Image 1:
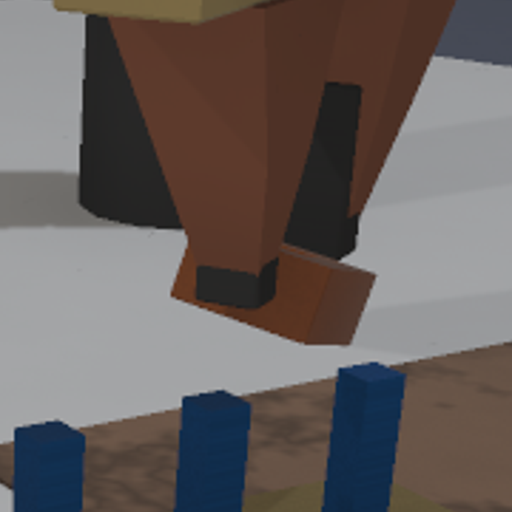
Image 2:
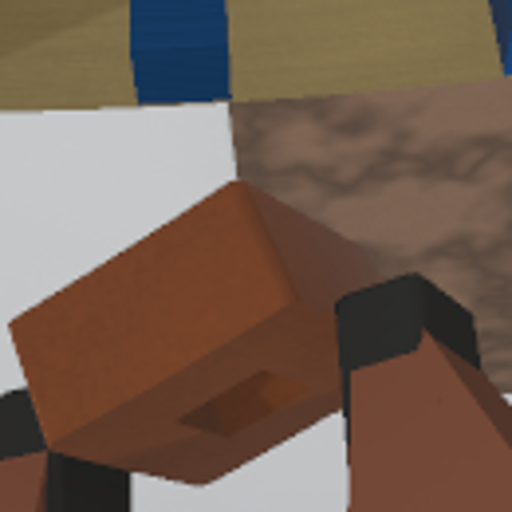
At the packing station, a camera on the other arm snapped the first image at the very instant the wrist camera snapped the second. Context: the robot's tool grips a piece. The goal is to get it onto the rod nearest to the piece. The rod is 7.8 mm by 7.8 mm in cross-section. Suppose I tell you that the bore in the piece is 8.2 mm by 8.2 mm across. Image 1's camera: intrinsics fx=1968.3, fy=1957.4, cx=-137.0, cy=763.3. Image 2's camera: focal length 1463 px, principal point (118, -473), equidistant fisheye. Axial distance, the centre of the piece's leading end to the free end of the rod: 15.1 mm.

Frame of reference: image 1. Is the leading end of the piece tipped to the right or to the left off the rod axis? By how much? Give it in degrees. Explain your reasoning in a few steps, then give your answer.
Leading end at (260, 321)
10 mm back along its center line: (284, 256)
If it were straight, that would be at (266, 255)
The difference has a component of 17.5 px to the right
At about 6.86 px/mm, that's 17.5 / 6.86 = 2.6 mm
Its rear end leans asin(2.6 / 10) = 15° that way, so its leading end points to the left
Final answer: left, 15 deg
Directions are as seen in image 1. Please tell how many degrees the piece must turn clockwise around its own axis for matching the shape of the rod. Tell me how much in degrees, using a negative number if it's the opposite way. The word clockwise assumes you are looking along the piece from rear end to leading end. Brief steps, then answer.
Across its leading end, its midline runs from (195, 298) to (328, 345)
Matched to the rod, that would run from (217, 302) to (306, 342)
So it's rolled about 30° anticlockwise
Final answer: 30
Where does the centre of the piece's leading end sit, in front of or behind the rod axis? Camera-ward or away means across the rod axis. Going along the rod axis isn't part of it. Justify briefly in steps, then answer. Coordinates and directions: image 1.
Image 1: leading end at (260, 321), rod at (217, 400)
Image 2: leading end at (194, 288), rod at (181, 76)
Let g be the gap along the axis, d the offset away from image 1's camera, and s the offset to the right in image 1
s ≈ 5.6 mm
In image 1 it looks 12.0 mm out along the axis: 0.95 g + 0.32 d = 12.0
In image 2 it looks 17.5 mm out along the axis: 0.81 g - 0.49 d + 0.33 s = 17.5
Solving: g = 15.0 mm, d = -7.1 mm
Final answer: in front
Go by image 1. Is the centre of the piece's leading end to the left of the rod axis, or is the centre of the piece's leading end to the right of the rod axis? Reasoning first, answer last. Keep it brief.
Leading end at (260, 321), rod at (217, 400)
Gap along the axis ≈ 15.1 mm
Pushed straight on, it lands at (252, 417)
Its miss has a component of 36.3 px to the right
Scale that way ≈ 6.5 px/mm
Offset = 36.3 / 6.5 = 5.6 mm
Final answer: right
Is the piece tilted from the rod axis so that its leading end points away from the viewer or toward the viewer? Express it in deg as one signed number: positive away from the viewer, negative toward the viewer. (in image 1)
-11
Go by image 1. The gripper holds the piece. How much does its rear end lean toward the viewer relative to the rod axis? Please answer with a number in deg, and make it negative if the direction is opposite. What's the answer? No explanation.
-11
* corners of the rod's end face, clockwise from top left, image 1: (182, 397), (223, 389), (251, 403), (210, 411)
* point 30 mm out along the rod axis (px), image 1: (232, 209)
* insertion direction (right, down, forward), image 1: [0.01, 0.87, 0.49]
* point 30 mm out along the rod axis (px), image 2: (187, 412)
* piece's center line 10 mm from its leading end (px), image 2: (238, 391)
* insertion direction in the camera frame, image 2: [0.01, -0.54, 0.84]
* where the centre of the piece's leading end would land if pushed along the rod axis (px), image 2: (191, 135)
